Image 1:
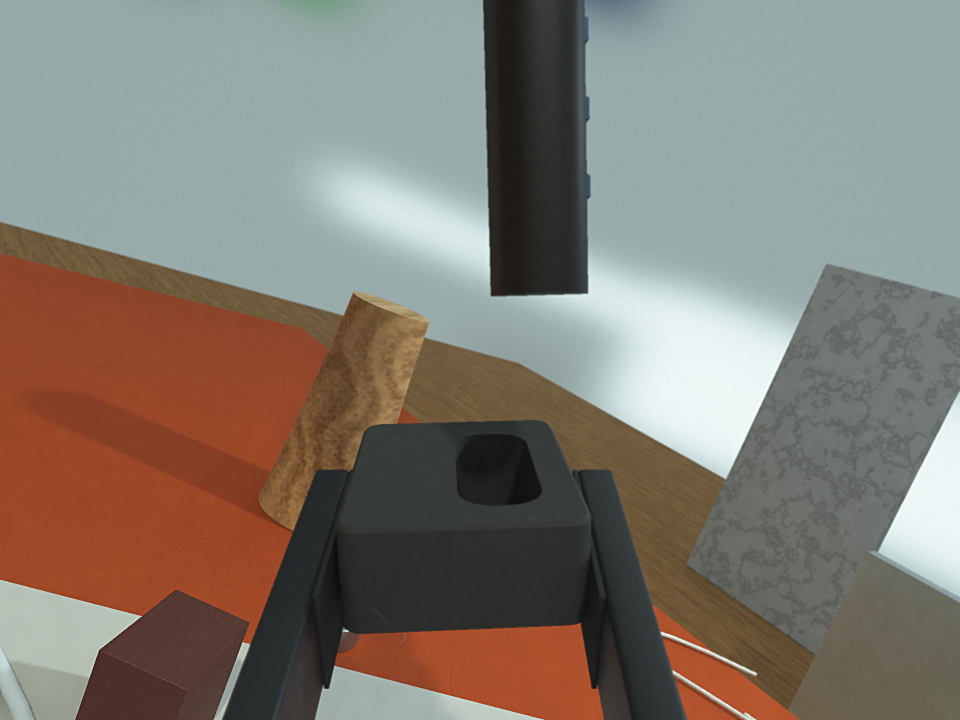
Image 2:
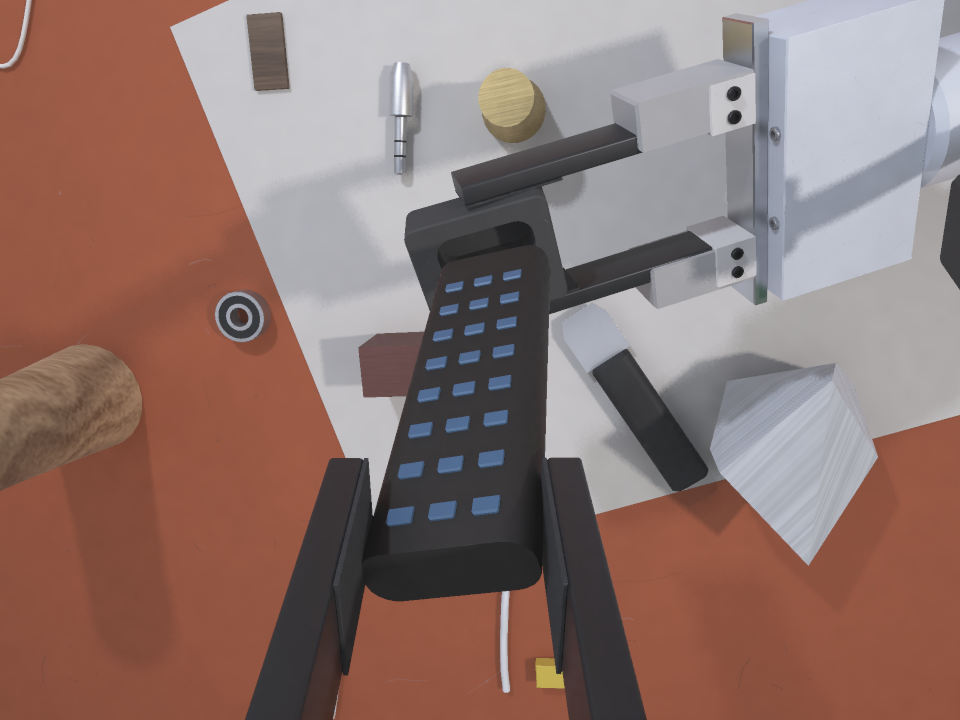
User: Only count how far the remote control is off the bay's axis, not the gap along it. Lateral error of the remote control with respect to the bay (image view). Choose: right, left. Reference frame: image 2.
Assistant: Right
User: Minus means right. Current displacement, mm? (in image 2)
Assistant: -1.6 mm
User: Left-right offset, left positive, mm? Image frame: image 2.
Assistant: -1.6 mm
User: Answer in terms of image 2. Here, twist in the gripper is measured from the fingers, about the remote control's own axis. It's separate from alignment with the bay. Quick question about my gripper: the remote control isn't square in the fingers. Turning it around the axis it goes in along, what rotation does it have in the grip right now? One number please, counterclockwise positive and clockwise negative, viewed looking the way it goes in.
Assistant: 17°
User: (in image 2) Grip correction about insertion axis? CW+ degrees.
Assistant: +17°
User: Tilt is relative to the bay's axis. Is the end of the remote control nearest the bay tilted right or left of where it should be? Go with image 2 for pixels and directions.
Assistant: right
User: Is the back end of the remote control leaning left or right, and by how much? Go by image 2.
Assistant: Left, 9°
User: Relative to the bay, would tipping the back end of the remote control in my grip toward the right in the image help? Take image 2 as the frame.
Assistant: Yes
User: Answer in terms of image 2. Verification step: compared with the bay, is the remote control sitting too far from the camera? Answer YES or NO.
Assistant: NO
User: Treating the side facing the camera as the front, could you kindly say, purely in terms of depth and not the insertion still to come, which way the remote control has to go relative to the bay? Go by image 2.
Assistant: Toward the back
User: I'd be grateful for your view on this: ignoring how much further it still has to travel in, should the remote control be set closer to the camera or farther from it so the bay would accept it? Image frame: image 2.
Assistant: farther
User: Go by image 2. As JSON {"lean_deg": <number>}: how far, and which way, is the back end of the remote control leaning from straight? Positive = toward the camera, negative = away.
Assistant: {"lean_deg": -2}
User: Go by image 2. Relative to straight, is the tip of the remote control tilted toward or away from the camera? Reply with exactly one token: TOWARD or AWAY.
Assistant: TOWARD
